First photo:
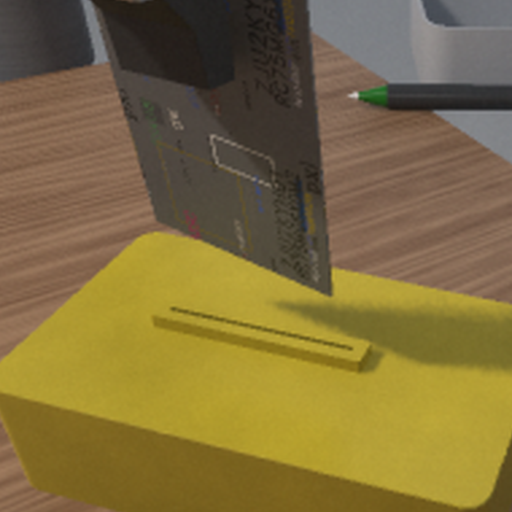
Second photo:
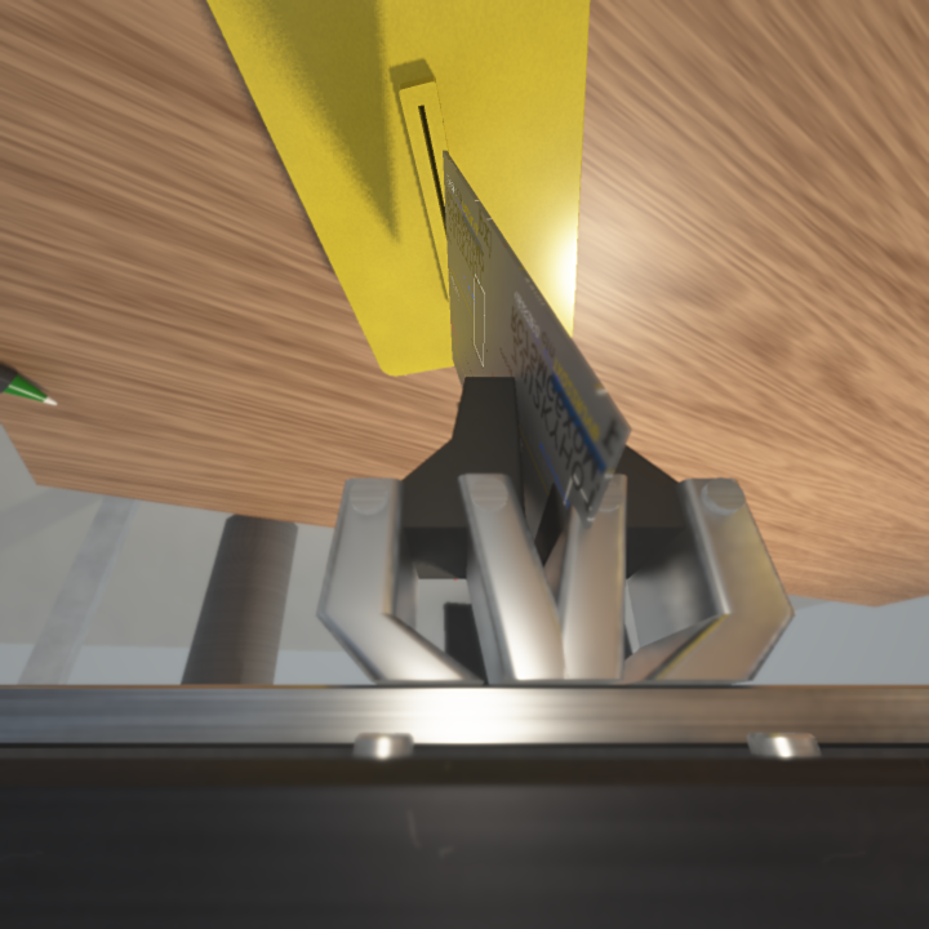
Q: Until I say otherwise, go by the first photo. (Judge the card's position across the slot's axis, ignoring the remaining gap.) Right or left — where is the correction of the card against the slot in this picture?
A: Right

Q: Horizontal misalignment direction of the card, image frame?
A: left

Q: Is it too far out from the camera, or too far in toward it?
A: Too far out from the camera, 1 mm.

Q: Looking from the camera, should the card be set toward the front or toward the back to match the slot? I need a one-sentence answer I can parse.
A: It should be set toward the front.

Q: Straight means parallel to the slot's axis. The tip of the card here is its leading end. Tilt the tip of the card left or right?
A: Left

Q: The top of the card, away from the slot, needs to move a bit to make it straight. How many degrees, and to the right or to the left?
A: 2° to the right

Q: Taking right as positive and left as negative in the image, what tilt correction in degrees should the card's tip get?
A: -2°

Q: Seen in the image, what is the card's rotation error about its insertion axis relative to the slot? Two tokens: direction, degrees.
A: clockwise 10

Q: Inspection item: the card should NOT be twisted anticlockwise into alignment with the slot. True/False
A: False

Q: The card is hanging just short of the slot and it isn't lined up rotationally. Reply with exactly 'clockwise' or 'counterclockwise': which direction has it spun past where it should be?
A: clockwise

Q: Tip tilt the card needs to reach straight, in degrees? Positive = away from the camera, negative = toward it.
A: -11°
